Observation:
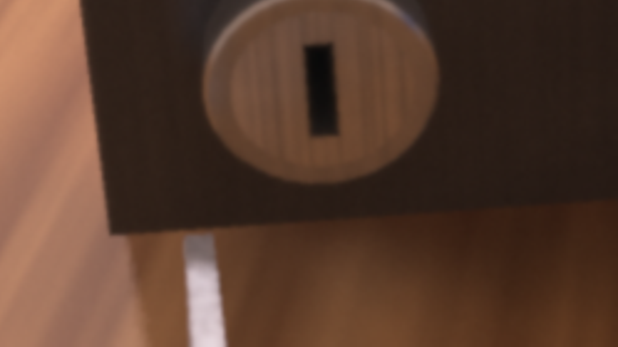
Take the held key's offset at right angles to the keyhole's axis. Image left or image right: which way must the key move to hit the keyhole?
Image right
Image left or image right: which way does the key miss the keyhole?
Image left
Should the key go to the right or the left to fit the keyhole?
It should go to the right.
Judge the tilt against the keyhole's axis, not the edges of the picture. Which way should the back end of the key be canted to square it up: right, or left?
It should be canted left.
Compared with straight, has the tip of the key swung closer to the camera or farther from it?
farther
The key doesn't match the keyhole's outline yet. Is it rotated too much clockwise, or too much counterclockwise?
It's rotated too much clockwise.
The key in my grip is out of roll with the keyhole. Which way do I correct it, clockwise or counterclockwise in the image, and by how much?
Counterclockwise, by 3°.
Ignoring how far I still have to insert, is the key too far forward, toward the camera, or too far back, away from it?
It's too far back.
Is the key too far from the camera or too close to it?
Too far from the camera, by 8 mm.
